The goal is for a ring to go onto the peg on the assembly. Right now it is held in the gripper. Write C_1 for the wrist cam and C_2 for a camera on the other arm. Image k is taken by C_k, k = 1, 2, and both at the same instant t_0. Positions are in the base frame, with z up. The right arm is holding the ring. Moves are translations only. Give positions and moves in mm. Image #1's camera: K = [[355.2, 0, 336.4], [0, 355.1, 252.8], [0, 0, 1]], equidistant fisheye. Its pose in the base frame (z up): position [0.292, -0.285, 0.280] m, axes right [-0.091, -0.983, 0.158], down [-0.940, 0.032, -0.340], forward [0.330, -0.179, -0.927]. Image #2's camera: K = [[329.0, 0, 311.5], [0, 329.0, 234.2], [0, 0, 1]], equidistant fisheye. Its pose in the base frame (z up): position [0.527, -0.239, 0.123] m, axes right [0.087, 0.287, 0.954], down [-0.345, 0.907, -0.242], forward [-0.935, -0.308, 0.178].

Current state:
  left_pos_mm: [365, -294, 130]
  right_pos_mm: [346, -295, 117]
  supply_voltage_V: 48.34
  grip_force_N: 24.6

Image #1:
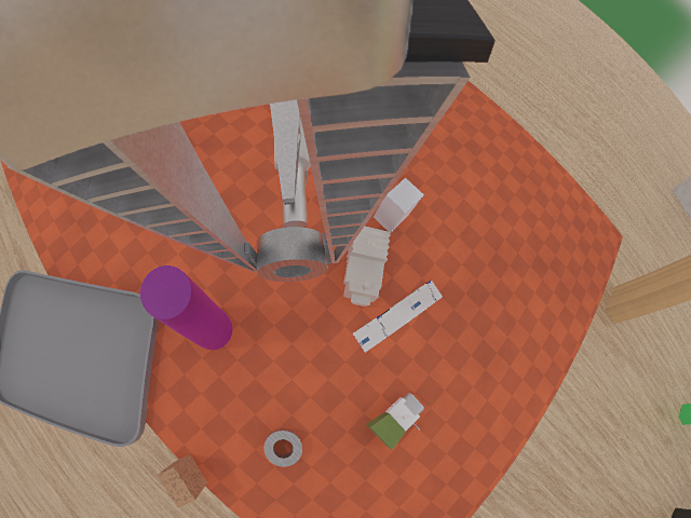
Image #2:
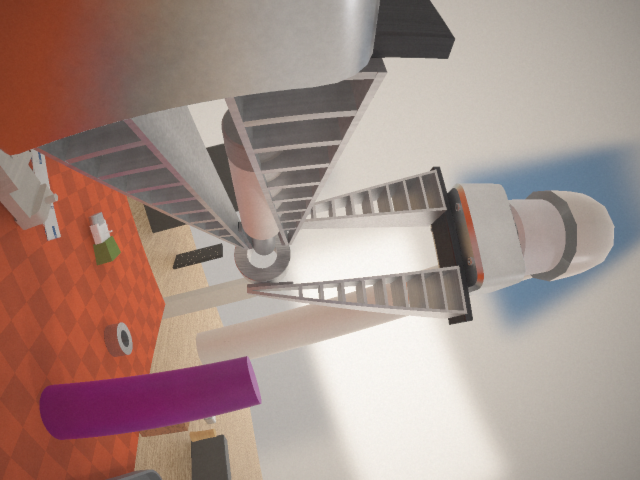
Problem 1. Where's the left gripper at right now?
[365, -294, 130]
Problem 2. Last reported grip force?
24.6 N
